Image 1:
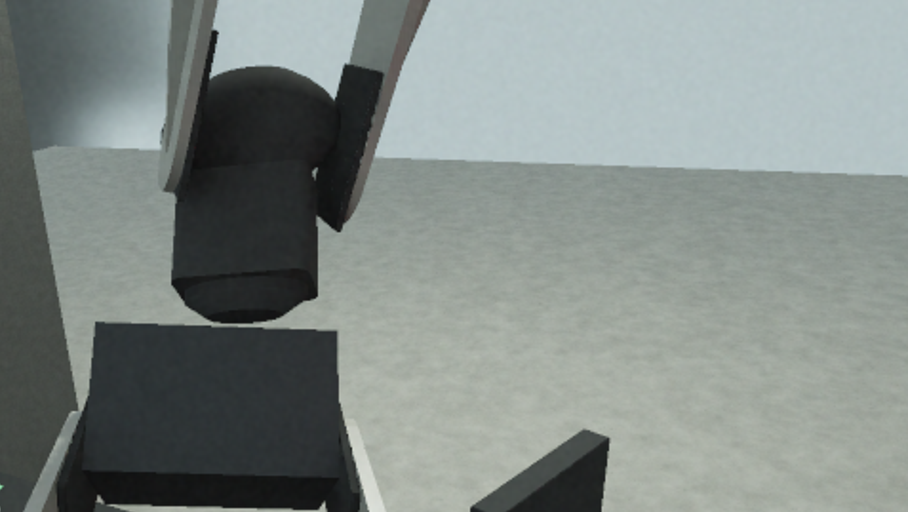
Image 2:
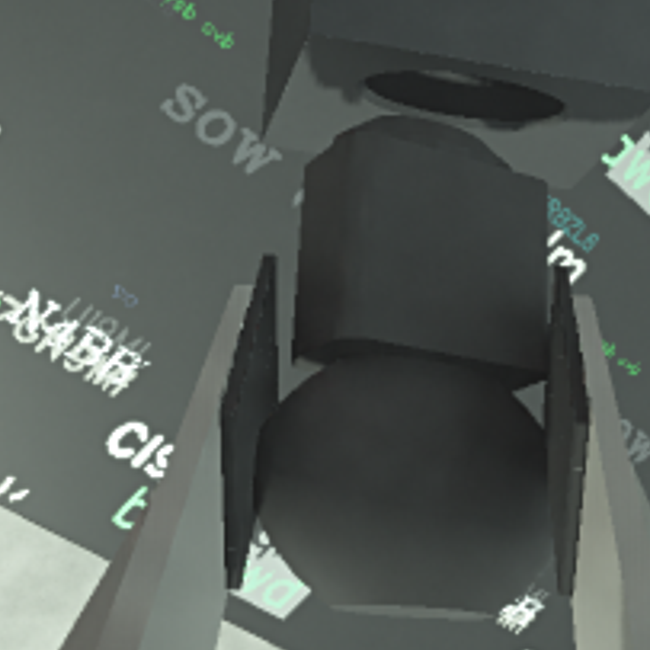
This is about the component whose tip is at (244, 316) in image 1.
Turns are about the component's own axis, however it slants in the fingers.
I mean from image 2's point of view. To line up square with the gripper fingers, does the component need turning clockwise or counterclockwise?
counterclockwise

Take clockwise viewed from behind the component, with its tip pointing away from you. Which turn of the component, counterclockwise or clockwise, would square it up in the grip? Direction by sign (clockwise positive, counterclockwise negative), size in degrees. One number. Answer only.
-30.1
